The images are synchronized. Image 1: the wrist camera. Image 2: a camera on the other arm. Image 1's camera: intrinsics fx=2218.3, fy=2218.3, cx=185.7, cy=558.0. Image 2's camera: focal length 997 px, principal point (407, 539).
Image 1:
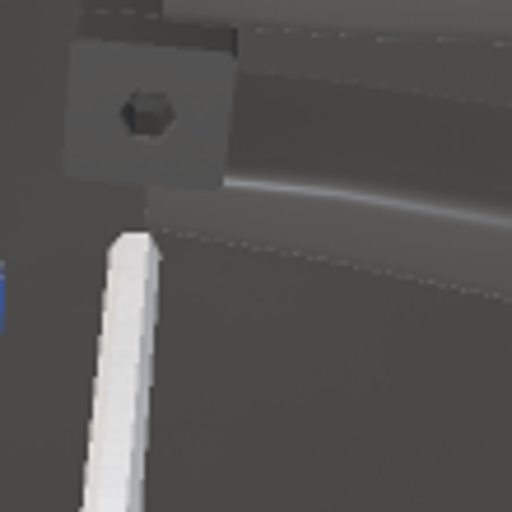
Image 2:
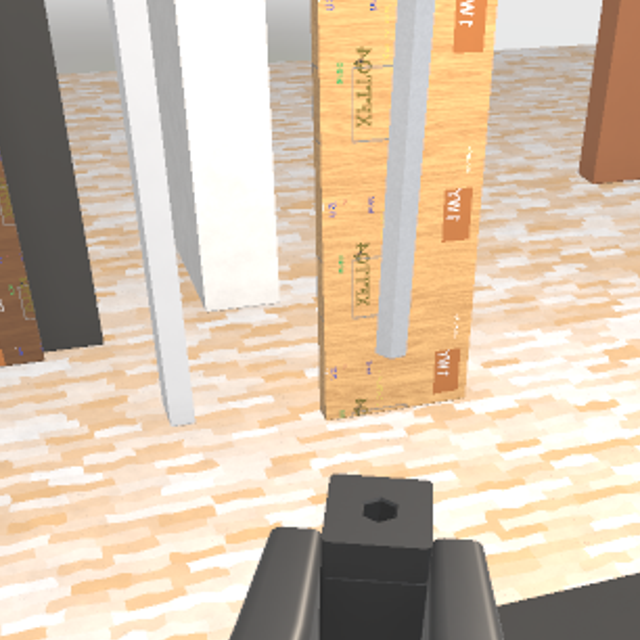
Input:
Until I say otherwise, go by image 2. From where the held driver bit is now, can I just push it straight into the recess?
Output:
Yes. It's lined up and straight, so slide it straight in.
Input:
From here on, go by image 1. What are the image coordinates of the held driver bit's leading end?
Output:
(135, 249)
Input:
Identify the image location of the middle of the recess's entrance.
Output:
(148, 117)
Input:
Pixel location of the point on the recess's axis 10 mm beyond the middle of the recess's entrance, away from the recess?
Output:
(143, 172)
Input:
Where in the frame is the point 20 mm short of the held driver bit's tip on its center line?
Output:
(122, 388)
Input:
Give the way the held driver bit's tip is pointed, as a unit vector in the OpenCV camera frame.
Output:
[0.03, -0.63, 0.78]
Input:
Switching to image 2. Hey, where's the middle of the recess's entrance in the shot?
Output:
(379, 509)
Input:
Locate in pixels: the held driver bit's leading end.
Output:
(391, 351)
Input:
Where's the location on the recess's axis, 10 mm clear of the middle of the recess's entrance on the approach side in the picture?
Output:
(383, 445)
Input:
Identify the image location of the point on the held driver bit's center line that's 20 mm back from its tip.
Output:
(403, 179)
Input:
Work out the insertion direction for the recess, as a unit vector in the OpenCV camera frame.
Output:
[-0.07, 0.77, 0.63]
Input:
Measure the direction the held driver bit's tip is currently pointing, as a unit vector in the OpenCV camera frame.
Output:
[-0.08, 0.78, 0.63]
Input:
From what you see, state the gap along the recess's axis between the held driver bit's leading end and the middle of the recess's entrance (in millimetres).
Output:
23.0
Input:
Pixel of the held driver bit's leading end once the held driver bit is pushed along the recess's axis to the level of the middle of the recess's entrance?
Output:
(379, 508)
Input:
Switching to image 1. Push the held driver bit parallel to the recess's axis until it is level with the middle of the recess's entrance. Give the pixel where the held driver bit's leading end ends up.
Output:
(146, 116)
